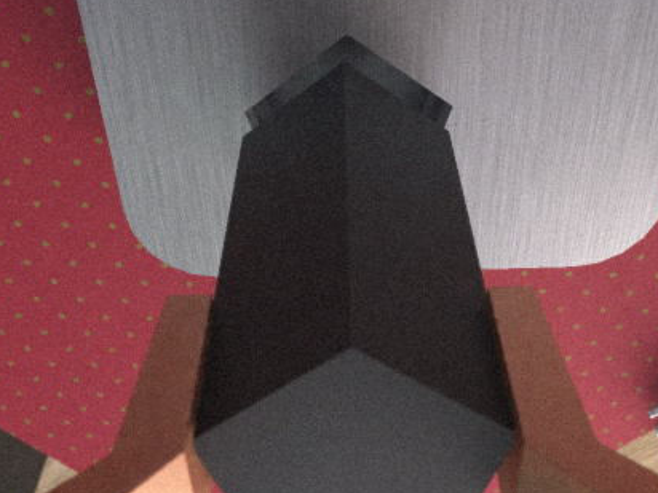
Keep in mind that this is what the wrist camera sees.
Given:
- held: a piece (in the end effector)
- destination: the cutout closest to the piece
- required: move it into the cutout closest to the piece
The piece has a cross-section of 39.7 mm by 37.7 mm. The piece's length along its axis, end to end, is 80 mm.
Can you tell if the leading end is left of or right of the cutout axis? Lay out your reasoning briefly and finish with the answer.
Leading end at x=346, y=164, cutout at x=349, y=140
Gap along the axis ≈ 9.7 mm
Pushed straight in, it lands at x=345, y=141
Its miss has a component of 3.7 px left
Scale that way ≈ 4.87 px/mm
Offset = 3.7 / 4.87 = 0.8 mm
=> left
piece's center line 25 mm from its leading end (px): x=348, y=233
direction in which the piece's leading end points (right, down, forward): [-0.01, -0.64, 0.77]
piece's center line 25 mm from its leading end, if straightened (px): x=348, y=233
